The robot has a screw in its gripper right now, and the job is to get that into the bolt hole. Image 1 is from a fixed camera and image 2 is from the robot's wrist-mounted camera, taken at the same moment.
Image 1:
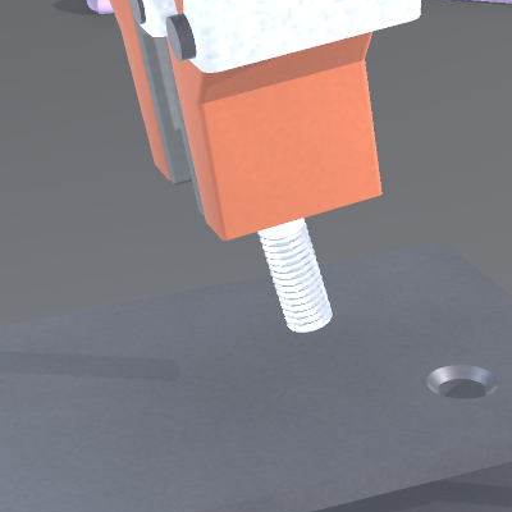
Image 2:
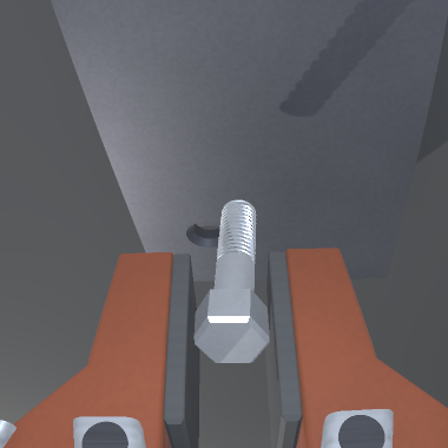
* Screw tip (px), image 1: x=310, y=320
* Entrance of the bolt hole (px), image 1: x=462, y=381
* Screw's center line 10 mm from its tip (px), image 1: x=289, y=252
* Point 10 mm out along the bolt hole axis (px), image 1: x=465, y=311
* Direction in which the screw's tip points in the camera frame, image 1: [0.20, 0.79, 0.58]
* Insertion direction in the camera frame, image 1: [-0.04, 0.87, 0.49]
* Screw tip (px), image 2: x=238, y=212
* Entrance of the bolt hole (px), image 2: x=208, y=234
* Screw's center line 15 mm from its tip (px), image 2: x=235, y=271
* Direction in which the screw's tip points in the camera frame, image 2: [0.02, -0.73, 0.68]
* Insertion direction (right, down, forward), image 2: [0.02, -0.88, 0.47]
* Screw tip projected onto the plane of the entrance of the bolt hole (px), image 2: x=240, y=175
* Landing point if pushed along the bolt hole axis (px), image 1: x=310, y=381

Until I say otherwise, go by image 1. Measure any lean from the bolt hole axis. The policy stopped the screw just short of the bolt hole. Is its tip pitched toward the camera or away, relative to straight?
Its tip is pitched away from the camera.

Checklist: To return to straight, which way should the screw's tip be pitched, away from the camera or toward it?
The tip should be pitched 6° toward the camera.

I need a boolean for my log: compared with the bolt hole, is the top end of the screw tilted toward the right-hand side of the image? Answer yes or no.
no

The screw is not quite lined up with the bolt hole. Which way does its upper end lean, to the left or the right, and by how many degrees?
To the left, 14°

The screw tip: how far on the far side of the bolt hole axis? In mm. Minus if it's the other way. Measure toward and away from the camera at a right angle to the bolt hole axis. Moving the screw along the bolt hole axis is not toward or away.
-1

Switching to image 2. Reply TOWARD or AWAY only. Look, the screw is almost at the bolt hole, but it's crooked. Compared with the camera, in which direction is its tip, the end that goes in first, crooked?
AWAY
